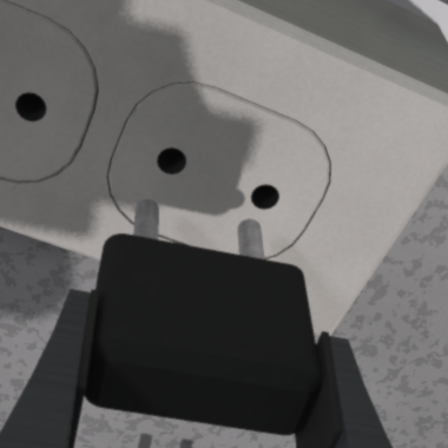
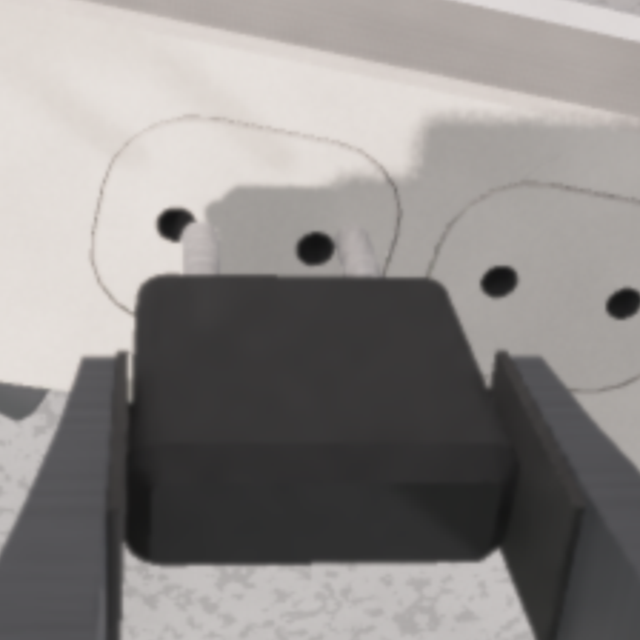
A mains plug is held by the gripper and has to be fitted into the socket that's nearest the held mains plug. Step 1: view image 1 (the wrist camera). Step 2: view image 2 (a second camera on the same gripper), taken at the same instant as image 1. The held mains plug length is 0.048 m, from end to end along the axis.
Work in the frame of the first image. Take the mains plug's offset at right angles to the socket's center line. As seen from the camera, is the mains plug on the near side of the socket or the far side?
far

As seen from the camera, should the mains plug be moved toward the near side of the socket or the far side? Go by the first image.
near

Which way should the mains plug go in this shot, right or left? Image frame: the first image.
It should go right.

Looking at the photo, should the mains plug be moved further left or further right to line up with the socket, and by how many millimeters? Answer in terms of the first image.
Further right, 4 mm

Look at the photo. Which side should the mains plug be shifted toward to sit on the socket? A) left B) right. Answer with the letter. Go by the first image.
B

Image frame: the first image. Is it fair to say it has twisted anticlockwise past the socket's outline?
Yes

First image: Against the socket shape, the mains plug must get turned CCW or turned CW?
CW
